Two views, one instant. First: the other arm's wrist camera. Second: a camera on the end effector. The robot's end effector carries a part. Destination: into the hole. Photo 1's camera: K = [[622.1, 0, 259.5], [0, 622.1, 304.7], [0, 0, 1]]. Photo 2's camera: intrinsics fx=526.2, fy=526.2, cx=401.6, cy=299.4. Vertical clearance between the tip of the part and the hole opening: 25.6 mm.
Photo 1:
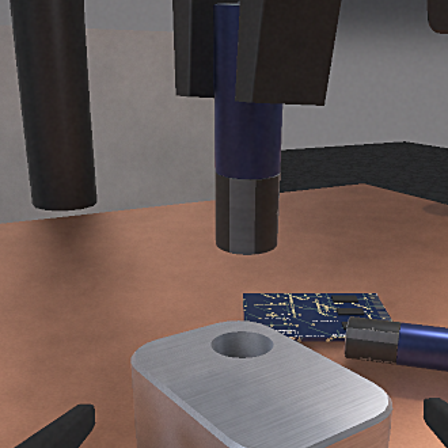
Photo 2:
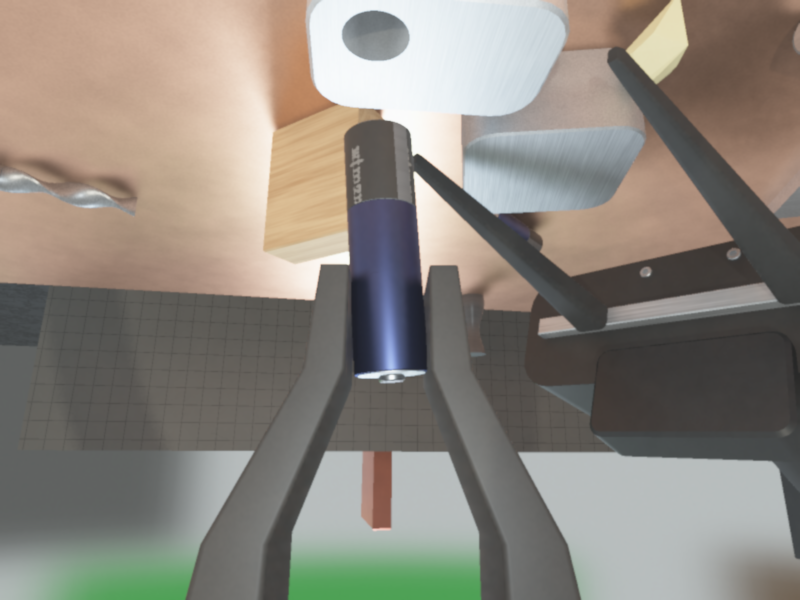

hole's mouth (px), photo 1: [242, 344]
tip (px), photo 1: [246, 244]
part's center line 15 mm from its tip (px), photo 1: [247, 180]
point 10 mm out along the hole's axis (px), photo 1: [242, 306]
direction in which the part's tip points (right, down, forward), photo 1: [-0.02, 0.89, 0.45]
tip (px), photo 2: [377, 136]
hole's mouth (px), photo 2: [375, 37]
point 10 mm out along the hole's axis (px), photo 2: [374, 75]
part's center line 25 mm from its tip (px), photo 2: [384, 249]
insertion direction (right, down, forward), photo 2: [0.01, -0.96, 0.27]
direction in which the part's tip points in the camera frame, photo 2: [-0.06, -0.97, 0.22]
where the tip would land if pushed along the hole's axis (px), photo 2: [379, 36]
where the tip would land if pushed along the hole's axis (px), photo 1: [245, 344]

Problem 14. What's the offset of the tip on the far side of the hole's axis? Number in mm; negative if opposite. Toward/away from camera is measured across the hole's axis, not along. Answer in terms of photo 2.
-0.4

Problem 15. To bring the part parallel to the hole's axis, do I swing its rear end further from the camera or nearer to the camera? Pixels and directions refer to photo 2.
nearer

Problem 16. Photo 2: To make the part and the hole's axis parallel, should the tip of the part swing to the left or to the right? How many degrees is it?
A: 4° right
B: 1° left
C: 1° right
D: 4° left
A

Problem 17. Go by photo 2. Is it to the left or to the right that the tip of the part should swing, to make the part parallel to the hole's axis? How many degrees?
4° right
